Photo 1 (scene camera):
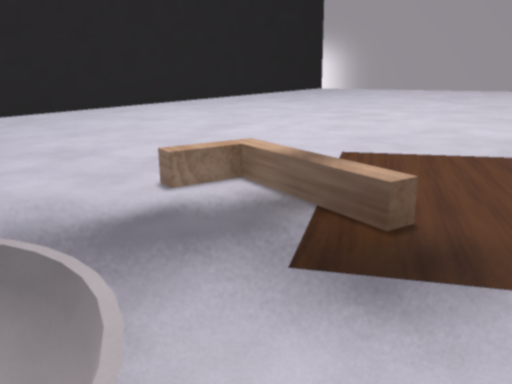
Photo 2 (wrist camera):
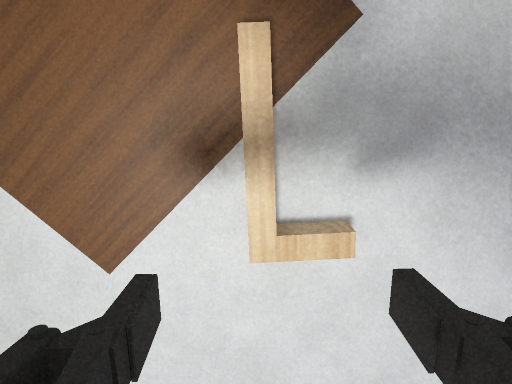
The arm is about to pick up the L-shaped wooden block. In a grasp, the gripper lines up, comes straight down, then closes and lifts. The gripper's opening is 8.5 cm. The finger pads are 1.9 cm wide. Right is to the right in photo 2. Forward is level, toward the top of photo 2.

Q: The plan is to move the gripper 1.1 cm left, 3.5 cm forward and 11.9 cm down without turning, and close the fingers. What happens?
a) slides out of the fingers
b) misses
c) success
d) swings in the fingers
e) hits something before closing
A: c
